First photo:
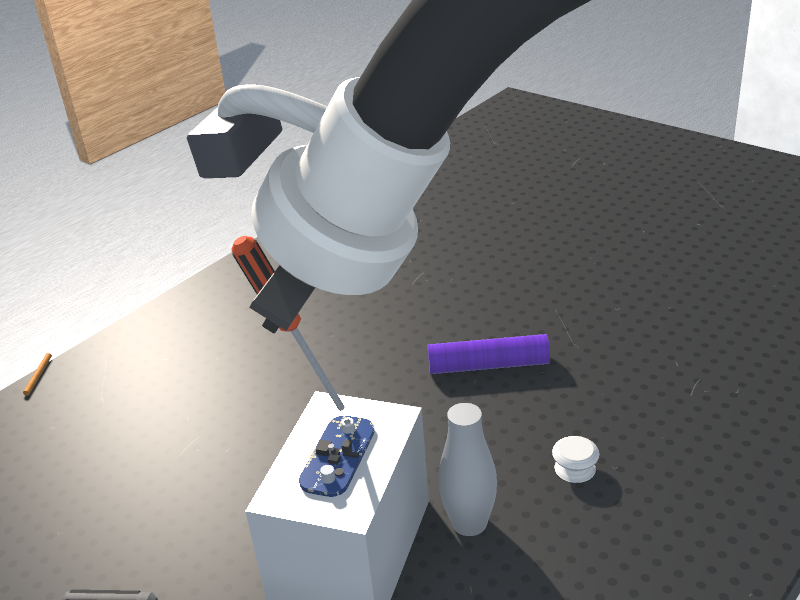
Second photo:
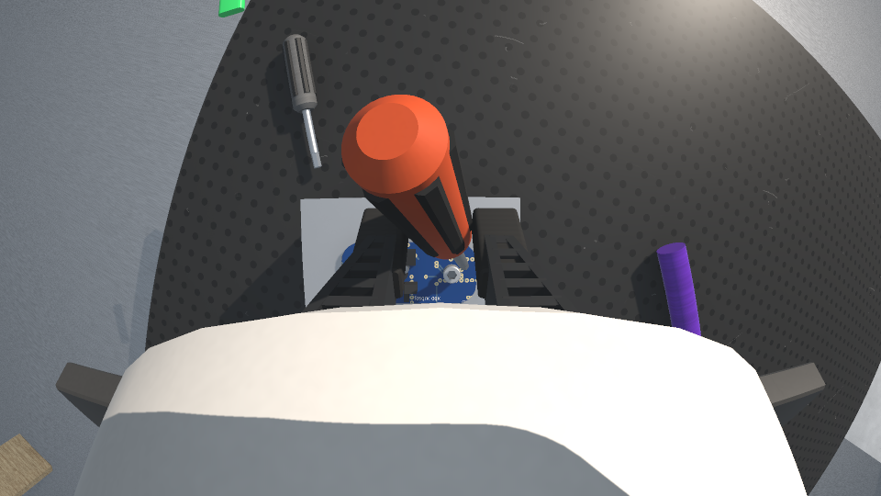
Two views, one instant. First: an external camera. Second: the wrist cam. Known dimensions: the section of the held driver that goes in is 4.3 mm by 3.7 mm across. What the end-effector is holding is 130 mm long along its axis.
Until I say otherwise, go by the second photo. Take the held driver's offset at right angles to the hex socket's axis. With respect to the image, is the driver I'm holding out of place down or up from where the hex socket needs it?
up

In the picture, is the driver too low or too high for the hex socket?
It's too high in the picture.

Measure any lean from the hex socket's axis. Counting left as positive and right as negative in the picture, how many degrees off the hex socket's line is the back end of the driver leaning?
7°

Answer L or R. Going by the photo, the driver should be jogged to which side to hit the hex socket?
L

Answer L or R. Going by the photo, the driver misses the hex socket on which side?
R

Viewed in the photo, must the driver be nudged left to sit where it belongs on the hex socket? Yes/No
Yes

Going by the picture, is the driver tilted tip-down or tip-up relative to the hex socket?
tip-down

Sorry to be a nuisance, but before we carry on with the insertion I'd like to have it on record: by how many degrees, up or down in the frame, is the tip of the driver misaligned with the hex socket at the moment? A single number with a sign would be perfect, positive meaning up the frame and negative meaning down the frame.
-17°

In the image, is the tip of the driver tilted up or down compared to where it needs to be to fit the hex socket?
down
